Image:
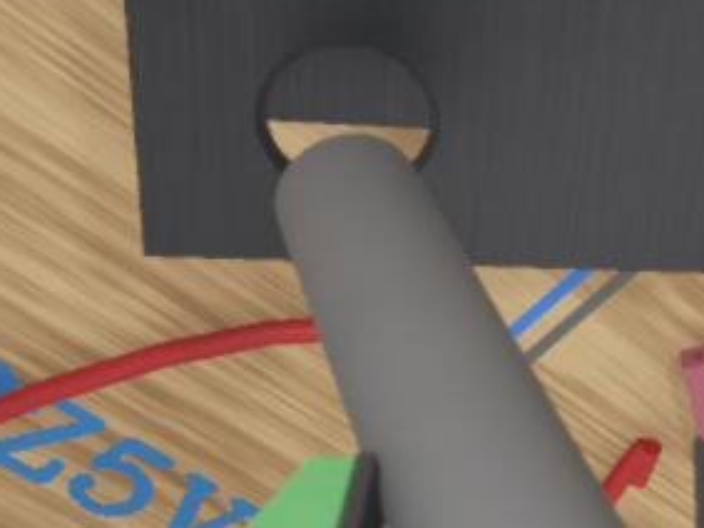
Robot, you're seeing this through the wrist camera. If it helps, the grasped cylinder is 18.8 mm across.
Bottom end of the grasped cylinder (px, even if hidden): (347, 194)
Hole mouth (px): (348, 121)
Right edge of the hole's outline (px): (429, 134)
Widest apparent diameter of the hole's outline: 166 px
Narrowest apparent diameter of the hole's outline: 141 px
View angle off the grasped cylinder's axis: 29°
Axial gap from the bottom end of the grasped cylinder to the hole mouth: 11.3 mm
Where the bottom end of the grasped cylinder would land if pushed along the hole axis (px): (353, 153)
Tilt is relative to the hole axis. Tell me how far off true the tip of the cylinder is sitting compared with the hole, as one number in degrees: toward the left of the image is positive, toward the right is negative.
15°
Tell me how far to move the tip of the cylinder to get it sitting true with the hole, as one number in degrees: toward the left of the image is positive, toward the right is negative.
-15°
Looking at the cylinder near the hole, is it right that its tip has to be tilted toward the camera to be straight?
Yes
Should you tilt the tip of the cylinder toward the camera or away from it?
toward
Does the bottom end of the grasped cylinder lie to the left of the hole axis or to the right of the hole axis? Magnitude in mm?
Right, 1.3 mm
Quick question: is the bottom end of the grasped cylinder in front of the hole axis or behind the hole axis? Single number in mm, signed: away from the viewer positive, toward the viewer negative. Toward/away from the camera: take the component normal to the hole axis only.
4.9
